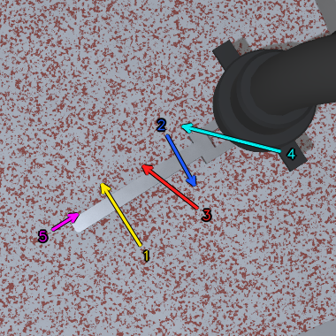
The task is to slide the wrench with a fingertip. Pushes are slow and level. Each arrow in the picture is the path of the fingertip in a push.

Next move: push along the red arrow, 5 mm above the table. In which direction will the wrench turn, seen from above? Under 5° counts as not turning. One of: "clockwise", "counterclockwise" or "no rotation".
no rotation
